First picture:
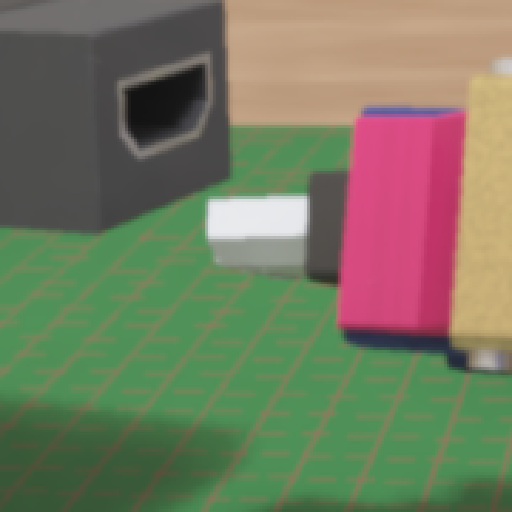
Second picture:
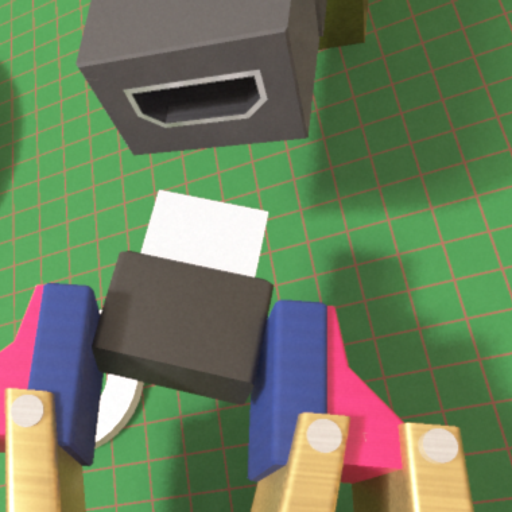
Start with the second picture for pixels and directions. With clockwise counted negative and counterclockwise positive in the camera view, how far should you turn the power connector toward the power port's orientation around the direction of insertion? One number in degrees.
+20°
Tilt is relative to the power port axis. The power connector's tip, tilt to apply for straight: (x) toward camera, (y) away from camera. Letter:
x
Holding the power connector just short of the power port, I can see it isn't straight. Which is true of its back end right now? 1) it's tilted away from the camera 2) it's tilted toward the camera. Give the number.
2
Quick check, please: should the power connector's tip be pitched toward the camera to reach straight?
Yes
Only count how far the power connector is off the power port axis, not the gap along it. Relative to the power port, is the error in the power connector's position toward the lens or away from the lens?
Away from the lens
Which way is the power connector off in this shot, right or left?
It's off to the right.
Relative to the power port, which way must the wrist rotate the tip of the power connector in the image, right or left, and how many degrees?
Left, 4 degrees
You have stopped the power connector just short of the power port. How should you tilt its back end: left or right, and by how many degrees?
Right, 4°
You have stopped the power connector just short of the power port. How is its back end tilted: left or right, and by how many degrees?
Left, 4°
